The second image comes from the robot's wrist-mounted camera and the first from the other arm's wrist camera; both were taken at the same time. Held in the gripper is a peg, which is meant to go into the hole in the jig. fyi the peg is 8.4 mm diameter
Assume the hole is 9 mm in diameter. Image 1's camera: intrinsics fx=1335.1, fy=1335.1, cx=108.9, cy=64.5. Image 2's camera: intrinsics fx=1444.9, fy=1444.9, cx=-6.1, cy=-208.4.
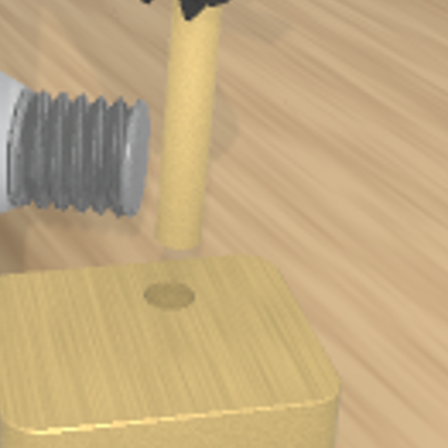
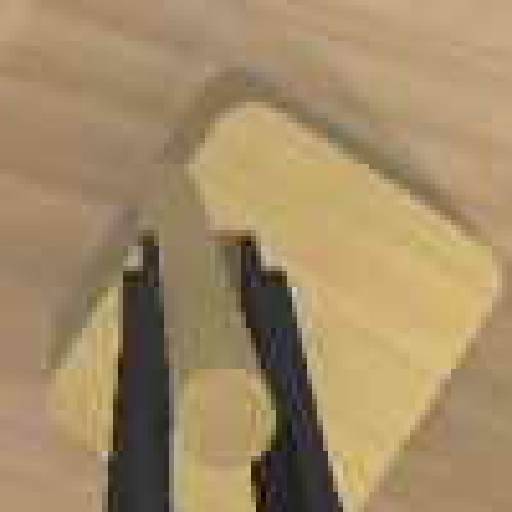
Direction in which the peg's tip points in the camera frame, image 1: [-0.05, 0.92, 0.38]
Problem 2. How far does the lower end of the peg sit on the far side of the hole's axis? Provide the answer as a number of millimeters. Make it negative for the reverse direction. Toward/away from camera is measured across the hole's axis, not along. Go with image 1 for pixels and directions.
13.3
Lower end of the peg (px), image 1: (178, 237)
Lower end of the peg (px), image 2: (167, 193)
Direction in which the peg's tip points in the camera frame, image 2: [0.06, 0.04, 1.00]
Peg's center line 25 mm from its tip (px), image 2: (180, 244)
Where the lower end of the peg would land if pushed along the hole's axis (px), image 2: (166, 185)
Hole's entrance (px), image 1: (169, 295)
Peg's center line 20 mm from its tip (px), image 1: (186, 138)
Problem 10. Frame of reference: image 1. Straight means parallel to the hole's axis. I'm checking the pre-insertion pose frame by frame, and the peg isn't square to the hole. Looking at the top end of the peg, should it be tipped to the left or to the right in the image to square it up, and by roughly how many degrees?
To the left, about 2.1°
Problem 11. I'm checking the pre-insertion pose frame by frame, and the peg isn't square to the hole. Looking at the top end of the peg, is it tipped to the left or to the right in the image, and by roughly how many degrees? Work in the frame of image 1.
To the right, about 2.1°
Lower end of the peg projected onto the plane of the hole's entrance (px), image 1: (177, 256)
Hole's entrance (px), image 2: (227, 263)
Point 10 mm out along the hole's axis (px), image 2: (233, 287)
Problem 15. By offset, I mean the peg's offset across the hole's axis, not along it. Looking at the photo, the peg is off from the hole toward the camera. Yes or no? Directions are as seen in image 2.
Yes
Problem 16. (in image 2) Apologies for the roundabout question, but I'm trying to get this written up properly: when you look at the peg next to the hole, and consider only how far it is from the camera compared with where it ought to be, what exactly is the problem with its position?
It's too close to the camera
